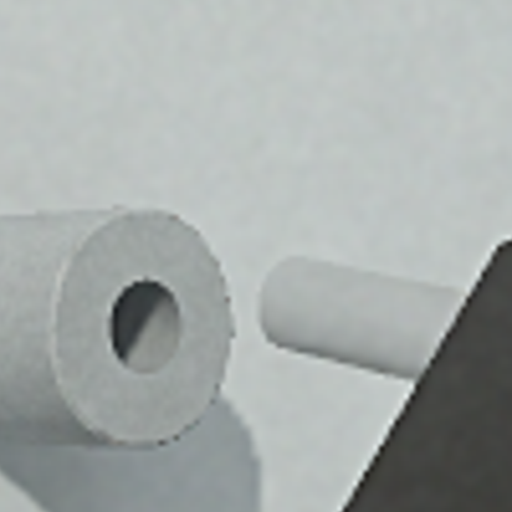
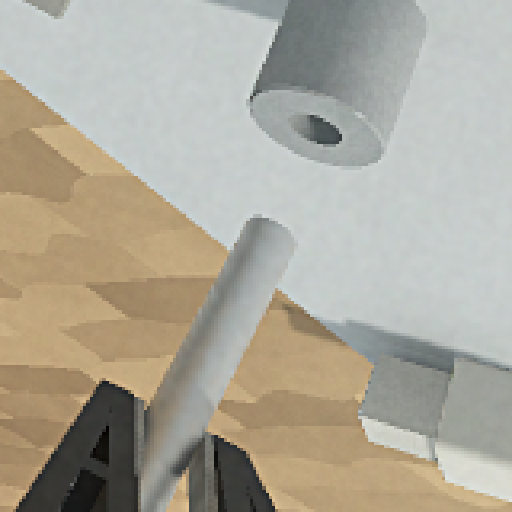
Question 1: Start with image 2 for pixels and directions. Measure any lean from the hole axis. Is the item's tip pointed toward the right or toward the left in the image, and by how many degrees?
Toward the right, 6°
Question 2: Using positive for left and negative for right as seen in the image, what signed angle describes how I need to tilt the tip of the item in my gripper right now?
6°
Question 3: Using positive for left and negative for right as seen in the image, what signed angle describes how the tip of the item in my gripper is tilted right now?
-6°
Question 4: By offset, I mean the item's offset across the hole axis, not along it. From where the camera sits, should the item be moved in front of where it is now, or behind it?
in front
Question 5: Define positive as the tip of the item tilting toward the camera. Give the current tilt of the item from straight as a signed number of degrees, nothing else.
-8
